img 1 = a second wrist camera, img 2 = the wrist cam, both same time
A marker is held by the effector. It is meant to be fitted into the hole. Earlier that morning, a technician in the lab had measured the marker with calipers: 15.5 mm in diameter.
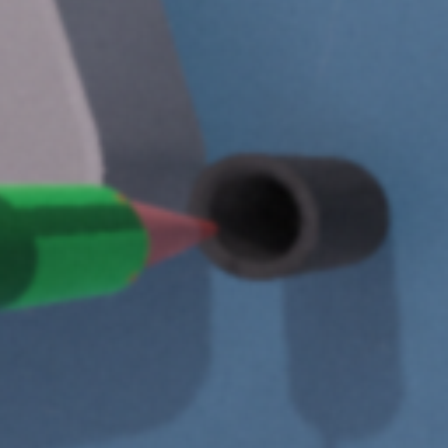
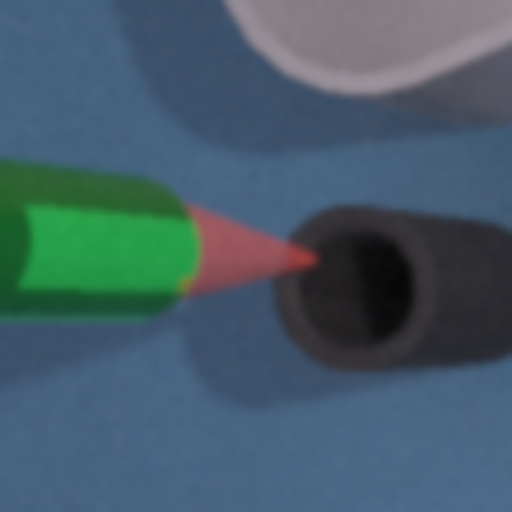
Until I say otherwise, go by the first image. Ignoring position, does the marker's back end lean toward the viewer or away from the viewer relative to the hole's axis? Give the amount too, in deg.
0°

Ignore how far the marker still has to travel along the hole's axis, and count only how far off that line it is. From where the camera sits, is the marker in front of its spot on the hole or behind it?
behind
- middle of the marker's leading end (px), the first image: (213, 229)
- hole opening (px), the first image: (252, 218)
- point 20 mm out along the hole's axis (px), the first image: (193, 222)
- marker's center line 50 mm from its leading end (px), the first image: (17, 245)
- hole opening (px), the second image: (352, 288)
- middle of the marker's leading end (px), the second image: (309, 259)
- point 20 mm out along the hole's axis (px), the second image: (263, 285)
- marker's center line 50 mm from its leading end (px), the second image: (20, 240)
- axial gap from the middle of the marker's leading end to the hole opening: 6 mm
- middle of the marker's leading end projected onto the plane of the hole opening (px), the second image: (334, 261)
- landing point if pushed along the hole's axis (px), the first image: (229, 227)
